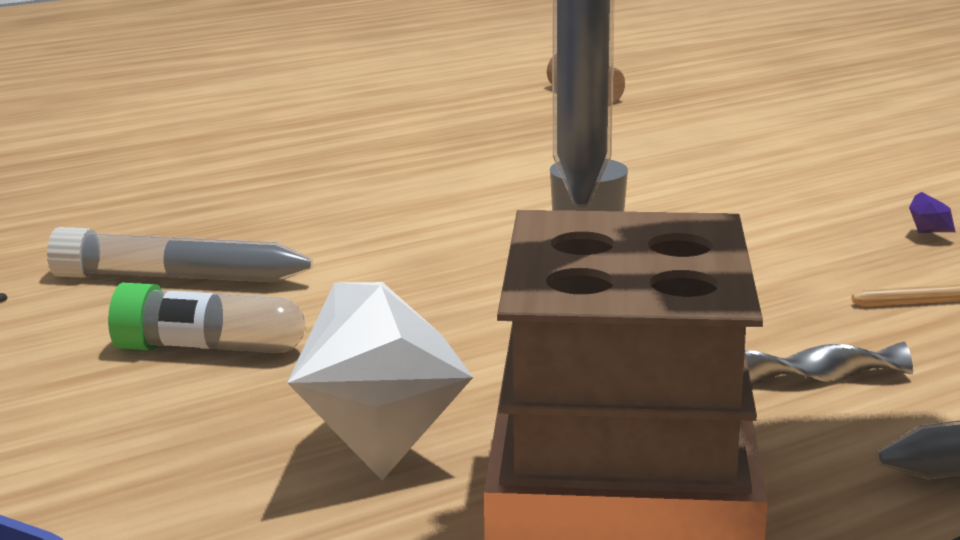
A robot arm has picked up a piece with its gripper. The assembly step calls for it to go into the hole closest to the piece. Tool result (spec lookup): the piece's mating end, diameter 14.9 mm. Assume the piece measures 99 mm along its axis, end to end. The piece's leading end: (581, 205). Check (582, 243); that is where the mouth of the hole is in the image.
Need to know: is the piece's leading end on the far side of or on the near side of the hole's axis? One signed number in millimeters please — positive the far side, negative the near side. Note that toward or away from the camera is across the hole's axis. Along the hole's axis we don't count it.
0.4
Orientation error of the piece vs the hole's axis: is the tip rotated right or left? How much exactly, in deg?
0°
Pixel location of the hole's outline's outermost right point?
(614, 243)
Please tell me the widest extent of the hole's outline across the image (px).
64 px
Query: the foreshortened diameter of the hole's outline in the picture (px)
23 px
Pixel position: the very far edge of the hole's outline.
(582, 231)
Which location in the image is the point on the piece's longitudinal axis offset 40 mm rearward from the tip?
(583, 51)
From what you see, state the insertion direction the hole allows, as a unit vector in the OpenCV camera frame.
[0.02, 0.92, 0.39]
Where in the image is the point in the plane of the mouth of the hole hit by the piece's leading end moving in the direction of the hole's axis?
(580, 242)
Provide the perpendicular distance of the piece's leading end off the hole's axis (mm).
0.6 mm
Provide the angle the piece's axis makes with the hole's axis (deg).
0°
